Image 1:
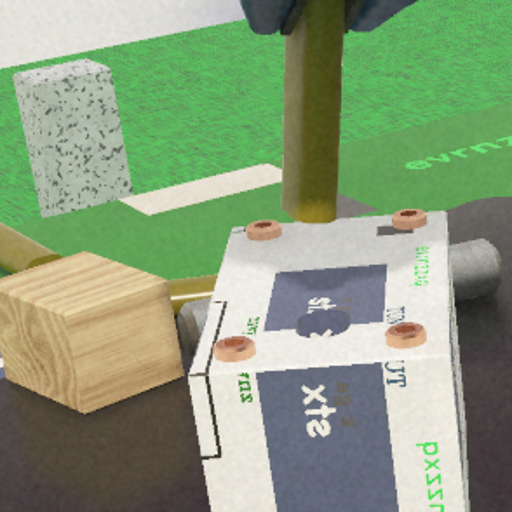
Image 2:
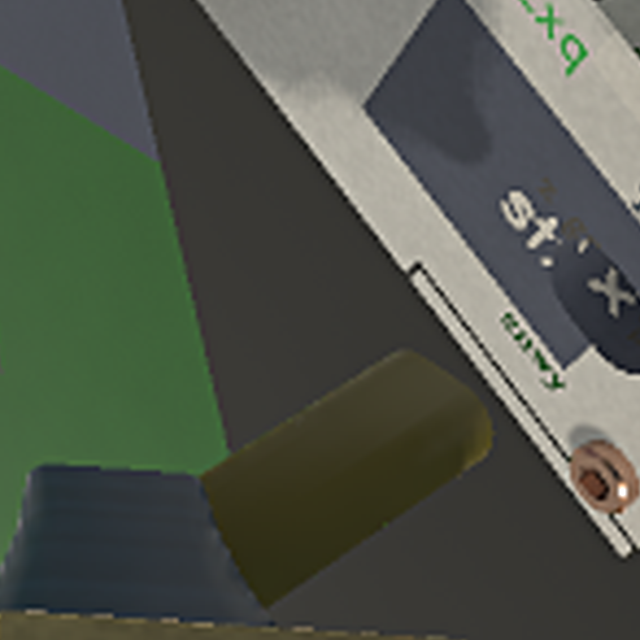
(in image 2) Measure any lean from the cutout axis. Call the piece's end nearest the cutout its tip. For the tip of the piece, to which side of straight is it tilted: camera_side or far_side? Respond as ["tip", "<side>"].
["tip", "far_side"]
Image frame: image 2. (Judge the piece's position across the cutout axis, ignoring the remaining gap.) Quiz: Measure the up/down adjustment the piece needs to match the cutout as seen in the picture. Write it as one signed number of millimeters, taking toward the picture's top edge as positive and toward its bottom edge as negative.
-0.6 mm
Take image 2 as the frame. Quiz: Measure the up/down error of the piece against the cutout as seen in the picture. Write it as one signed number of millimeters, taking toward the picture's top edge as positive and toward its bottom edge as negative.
+0.6 mm
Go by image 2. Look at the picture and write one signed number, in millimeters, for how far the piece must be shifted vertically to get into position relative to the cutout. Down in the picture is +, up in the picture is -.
+0.6 mm
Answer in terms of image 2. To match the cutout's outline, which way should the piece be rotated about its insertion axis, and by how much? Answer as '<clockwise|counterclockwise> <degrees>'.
clockwise 24
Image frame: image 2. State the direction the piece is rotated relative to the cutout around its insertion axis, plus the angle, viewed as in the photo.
counterclockwise, 24°
